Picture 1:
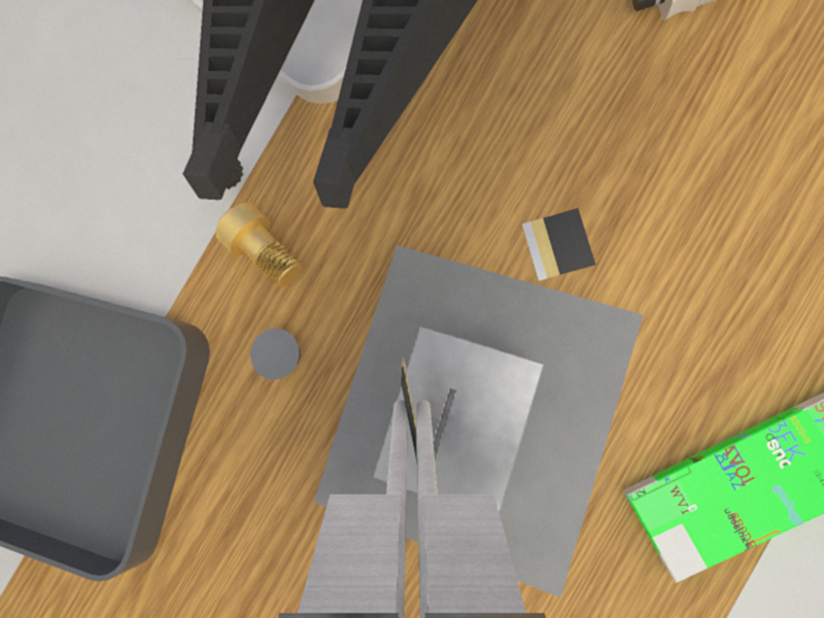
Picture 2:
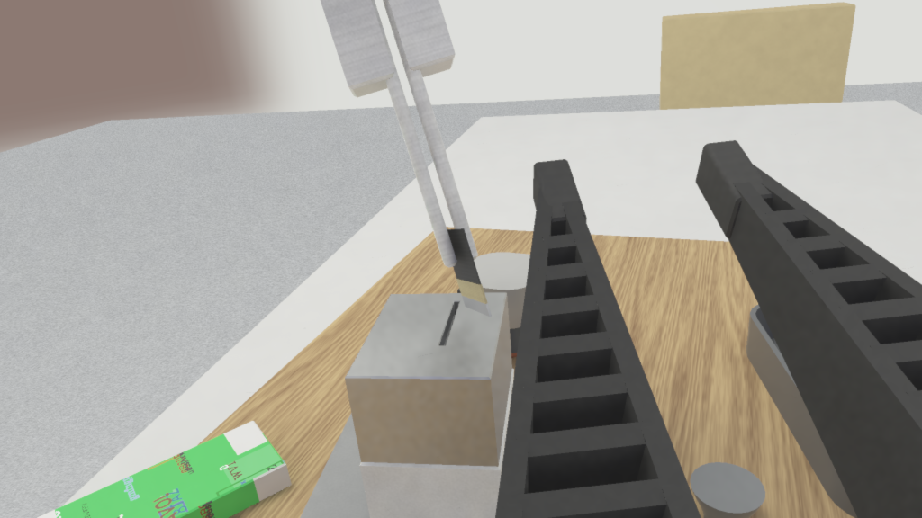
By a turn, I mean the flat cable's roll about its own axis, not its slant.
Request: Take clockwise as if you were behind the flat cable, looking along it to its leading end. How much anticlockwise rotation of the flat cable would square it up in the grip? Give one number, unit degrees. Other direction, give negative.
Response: -11
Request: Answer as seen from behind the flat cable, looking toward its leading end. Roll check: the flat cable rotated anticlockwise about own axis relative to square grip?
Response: Yes
